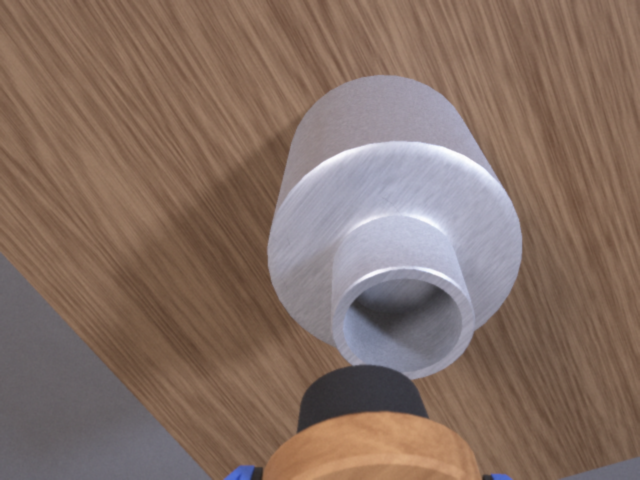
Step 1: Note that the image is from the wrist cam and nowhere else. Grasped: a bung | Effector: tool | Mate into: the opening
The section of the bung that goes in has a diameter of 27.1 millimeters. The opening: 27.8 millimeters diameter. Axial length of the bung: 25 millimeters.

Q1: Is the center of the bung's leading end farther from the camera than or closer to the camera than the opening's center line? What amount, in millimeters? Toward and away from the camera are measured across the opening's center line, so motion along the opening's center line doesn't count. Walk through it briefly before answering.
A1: Leading end at (360, 406), opening at (402, 327)
Gap along the axis ≈ 23.4 mm
Pushed straight in, it lands at (358, 332)
Its miss has a component of 1.7 px farther from the camera
Scale that way ≈ 3.34 px/mm
Offset = 1.7 / 3.34 = 0.5 mm
=> Farther, 0.5 mm
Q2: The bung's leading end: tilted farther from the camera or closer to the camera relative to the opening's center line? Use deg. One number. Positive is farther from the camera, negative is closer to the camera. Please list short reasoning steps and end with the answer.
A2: Leading end at (360, 406)
10 mm back along its center line: (365, 450)
If it were straight, that would be at (361, 447)
The difference has a component of 3.2 px farther from the camera
At about 3.7 px/mm, that's 3.2 / 3.7 = 0.9 mm
Its rear end leans asin(0.9 / 10) = 5° that way, so its leading end points closer to the camera
=> -5
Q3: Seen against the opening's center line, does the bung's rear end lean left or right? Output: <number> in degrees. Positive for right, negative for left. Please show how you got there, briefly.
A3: Leading end at (360, 406)
10 mm back along its center line: (365, 450)
If it were straight, that would be at (361, 447)
The difference has a component of 3.6 px right
At about 5.38 px/mm, that's 3.6 / 5.38 = 0.7 mm
Its rear end leans asin(0.7 / 10) = 4° that way, so its leading end points left
=> +4
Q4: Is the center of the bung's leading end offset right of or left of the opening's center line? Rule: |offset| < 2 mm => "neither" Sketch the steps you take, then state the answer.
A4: Leading end at (360, 406), opening at (402, 327)
Gap along the axis ≈ 23.4 mm
Pushed straight in, it lands at (358, 332)
Its miss has a component of 44.5 px left
Scale that way ≈ 4.25 px/mm
Offset = 44.5 / 4.25 = 10.5 mm
=> Left
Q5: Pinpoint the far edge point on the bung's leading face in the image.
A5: (364, 443)
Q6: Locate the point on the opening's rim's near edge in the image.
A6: (399, 278)
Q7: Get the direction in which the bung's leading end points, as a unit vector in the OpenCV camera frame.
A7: [-0.04, -0.56, 0.83]
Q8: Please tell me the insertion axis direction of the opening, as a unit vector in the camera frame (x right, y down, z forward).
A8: [0.04, -0.49, 0.87]
